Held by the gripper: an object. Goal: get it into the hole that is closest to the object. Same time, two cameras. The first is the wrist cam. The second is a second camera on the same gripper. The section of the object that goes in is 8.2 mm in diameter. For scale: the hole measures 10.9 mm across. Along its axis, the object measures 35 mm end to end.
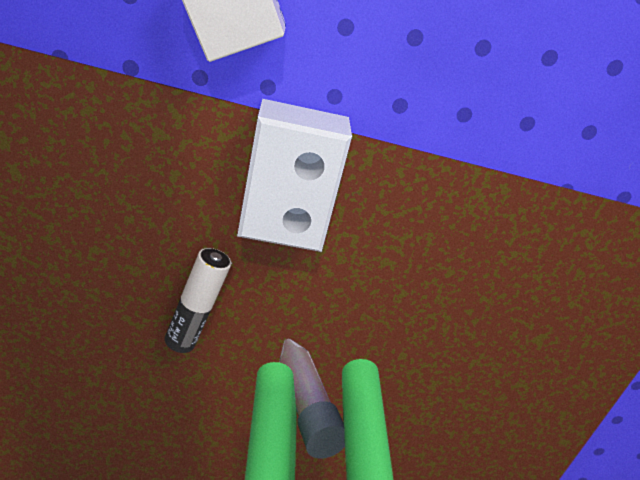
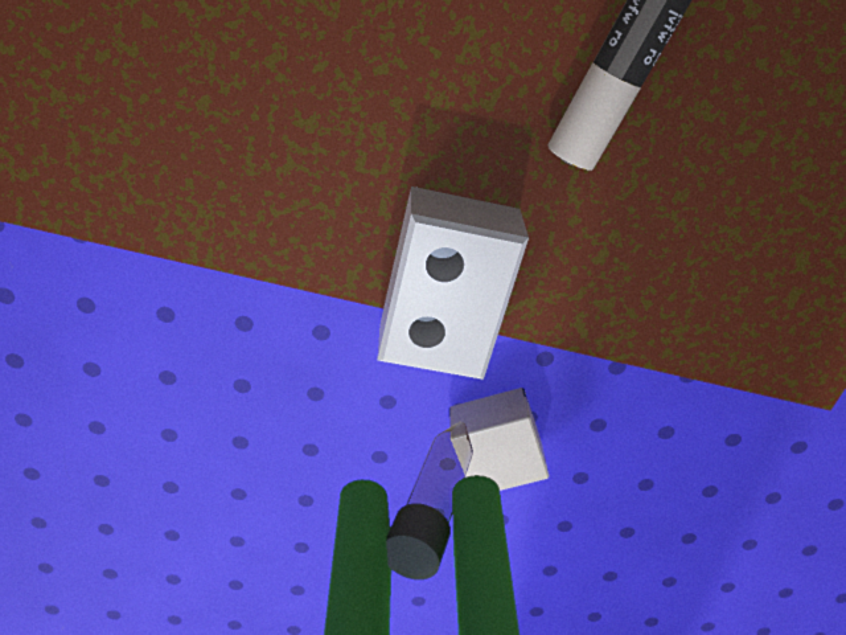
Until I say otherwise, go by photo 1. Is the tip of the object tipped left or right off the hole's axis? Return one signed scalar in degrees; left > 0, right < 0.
16.6
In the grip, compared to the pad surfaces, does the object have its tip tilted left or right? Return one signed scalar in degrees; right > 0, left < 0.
-16.6
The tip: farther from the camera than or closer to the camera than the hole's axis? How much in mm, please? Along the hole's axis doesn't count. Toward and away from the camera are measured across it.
Closer, 0.8 mm
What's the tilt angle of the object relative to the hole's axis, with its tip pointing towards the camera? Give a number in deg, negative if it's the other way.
-1.4
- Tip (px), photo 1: [287, 341]
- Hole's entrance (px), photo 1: [296, 220]
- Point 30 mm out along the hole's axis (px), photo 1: [294, 264]
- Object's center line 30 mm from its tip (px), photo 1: [320, 424]
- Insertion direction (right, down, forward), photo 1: [-0.01, -0.51, 0.86]
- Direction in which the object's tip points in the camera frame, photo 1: [-0.30, -0.48, 0.82]
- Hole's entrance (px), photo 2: [444, 265]
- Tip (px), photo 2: [461, 425]
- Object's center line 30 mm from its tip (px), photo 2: [419, 534]
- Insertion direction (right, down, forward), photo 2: [-0.01, -0.51, 0.86]
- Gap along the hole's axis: 69.9 mm
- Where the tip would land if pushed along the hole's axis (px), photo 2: [447, 267]
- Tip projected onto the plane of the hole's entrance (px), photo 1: [294, 218]
